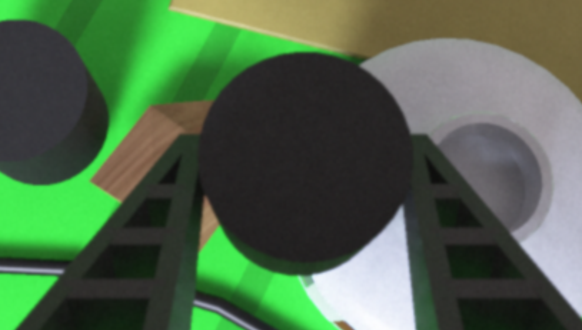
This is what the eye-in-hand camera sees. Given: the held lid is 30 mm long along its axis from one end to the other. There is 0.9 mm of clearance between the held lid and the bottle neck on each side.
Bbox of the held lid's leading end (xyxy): [212, 104, 385, 276]
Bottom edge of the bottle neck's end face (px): [488, 248]
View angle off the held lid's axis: 9.5°
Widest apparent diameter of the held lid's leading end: 174 px
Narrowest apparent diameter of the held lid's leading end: 171 px

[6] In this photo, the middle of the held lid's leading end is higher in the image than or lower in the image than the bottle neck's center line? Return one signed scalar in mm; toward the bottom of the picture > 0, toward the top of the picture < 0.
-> 2
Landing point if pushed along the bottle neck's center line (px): [298, 190]
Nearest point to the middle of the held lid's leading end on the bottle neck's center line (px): [488, 177]
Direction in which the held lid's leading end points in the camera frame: [-0.04, 0.25, 0.97]

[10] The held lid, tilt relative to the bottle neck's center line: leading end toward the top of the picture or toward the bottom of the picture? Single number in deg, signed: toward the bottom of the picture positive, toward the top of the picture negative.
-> 0.2
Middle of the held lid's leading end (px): [299, 188]

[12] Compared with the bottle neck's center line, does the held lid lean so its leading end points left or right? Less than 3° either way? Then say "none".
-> none

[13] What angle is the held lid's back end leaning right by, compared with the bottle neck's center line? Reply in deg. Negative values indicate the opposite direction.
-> -1.7
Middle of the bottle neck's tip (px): [485, 179]
